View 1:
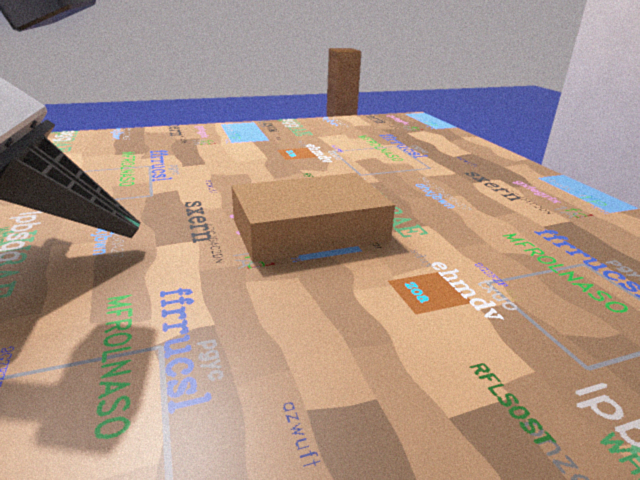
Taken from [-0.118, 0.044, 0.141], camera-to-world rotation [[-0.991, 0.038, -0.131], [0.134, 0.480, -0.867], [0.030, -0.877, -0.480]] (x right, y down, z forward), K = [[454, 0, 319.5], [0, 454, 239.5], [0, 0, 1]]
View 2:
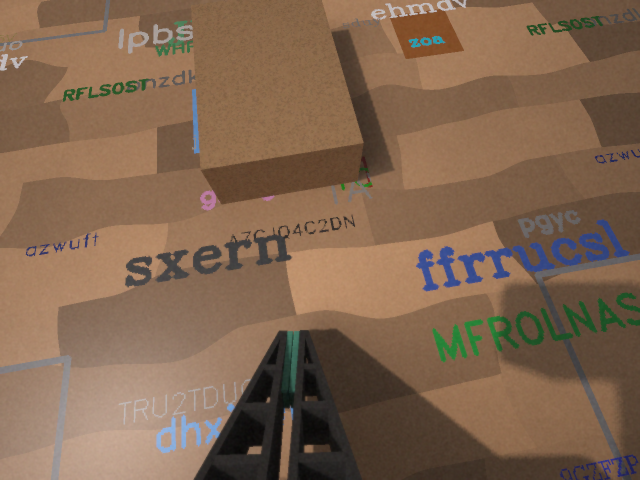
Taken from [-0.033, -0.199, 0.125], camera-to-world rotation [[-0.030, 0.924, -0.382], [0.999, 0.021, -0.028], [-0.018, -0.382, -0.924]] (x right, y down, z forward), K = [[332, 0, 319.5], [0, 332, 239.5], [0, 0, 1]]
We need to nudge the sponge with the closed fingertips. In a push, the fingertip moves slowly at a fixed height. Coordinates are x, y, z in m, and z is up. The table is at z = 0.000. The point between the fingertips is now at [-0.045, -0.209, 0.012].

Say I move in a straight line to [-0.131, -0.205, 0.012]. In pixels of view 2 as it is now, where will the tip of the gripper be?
[315, 129]

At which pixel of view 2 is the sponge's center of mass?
[272, 91]

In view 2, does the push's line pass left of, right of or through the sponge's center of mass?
Right of it

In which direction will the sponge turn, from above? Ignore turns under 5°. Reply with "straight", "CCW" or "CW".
CCW
